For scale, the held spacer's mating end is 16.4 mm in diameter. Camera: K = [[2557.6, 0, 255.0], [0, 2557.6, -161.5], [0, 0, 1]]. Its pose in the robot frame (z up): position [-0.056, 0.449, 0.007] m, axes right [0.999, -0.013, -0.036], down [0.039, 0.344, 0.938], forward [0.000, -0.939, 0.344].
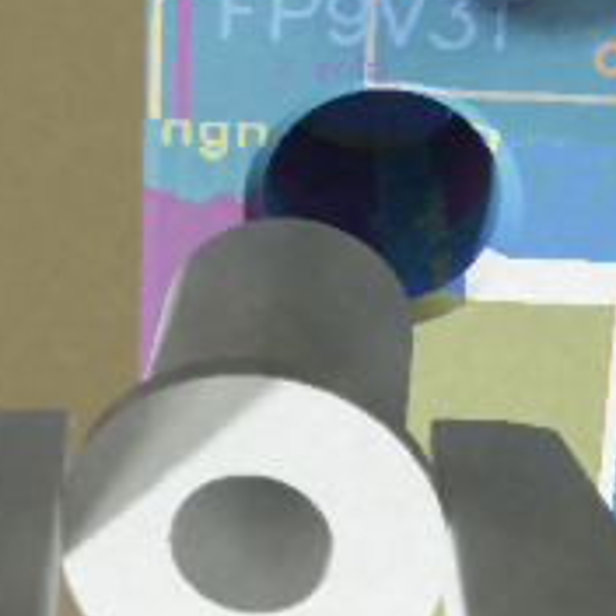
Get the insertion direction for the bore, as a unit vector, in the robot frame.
[0.00, -1.00, 0.00]
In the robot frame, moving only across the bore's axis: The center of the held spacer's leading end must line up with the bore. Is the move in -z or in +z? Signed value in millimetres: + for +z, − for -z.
0
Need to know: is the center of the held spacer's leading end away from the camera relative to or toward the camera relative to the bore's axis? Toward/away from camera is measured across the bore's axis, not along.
Toward
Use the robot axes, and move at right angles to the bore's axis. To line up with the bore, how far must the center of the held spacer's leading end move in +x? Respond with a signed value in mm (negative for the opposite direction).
+7
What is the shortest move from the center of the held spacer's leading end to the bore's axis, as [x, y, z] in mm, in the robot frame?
[6.8, 0.0, 0.4]
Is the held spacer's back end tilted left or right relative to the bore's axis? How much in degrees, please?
Left, 5°
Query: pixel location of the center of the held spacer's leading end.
x=288, y=329
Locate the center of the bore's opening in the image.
x=382, y=206
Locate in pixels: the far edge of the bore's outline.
x=385, y=311
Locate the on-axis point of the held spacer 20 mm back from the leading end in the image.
x=257, y=510
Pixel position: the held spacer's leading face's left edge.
x=163, y=327
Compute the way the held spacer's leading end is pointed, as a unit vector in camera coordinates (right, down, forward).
[0.10, -0.35, 0.93]
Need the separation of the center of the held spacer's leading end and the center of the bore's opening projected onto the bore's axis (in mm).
18 mm
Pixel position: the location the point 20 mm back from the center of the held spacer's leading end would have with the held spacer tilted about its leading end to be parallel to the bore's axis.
x=287, y=510
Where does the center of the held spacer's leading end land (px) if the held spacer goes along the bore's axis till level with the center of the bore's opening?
x=288, y=198
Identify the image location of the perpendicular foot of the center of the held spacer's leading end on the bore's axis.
x=391, y=338
